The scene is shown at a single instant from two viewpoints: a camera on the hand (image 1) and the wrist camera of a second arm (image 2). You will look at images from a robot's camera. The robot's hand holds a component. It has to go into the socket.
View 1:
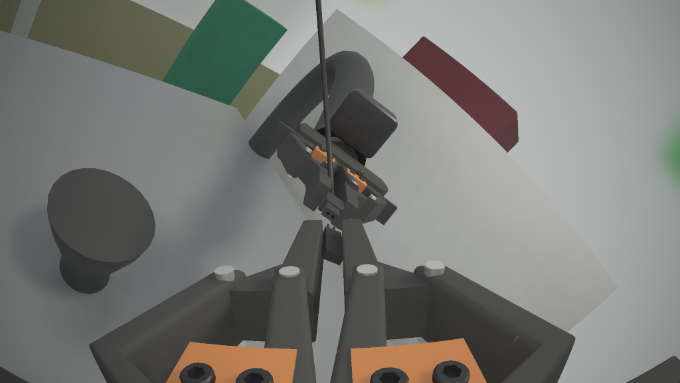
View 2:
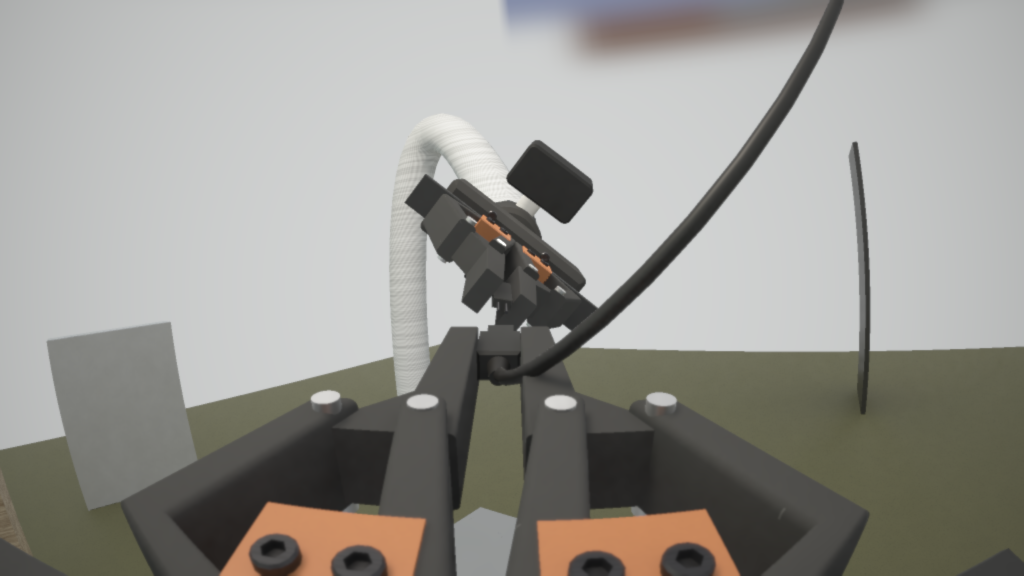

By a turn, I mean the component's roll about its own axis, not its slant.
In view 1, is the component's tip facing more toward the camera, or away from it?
away

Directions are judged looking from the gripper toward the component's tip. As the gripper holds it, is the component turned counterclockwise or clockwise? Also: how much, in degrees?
clockwise, 27°
